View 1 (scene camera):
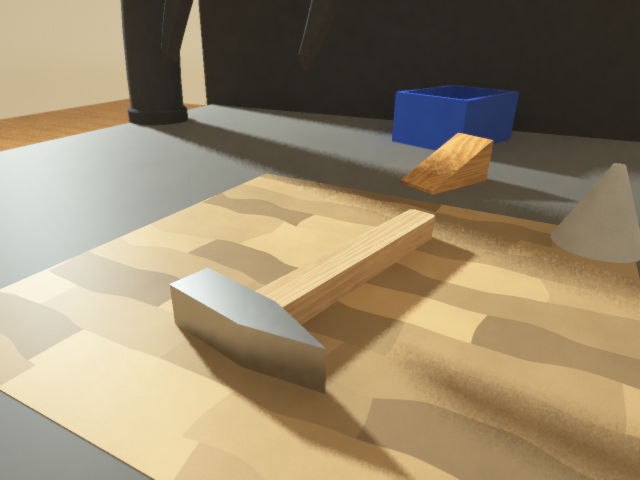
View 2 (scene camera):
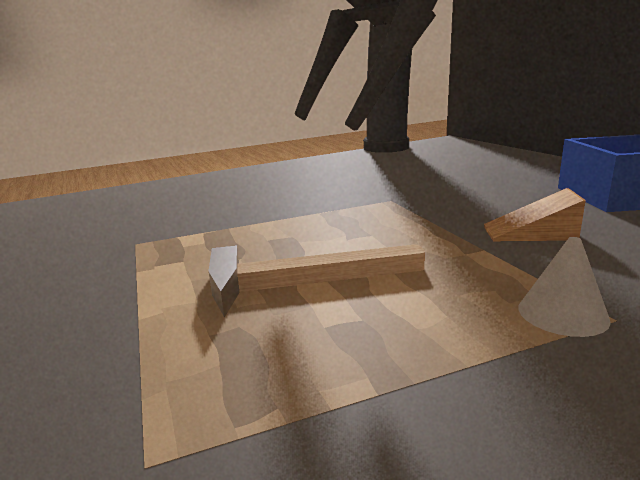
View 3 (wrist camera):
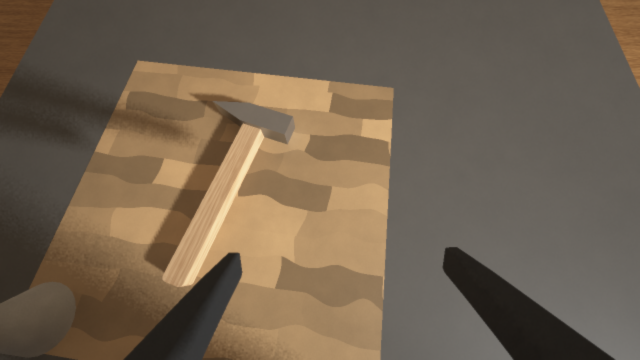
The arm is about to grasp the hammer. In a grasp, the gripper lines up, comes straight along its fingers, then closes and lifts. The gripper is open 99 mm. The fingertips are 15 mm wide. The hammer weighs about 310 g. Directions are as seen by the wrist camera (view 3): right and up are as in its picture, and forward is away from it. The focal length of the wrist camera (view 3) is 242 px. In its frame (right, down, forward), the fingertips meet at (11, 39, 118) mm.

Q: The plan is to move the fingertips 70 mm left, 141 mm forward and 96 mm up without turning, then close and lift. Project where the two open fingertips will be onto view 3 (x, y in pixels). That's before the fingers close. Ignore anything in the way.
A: (218, 128) and (311, 126)

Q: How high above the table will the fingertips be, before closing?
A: 13 mm

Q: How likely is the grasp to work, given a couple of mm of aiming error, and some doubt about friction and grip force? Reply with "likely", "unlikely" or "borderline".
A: likely

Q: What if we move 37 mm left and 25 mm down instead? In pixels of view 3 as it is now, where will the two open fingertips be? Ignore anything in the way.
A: (165, 313) and (367, 308)

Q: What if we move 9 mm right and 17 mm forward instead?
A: (266, 252) and (444, 248)

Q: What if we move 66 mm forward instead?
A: (269, 233) and (399, 230)

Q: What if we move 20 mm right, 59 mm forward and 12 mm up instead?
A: (295, 219) and (430, 215)
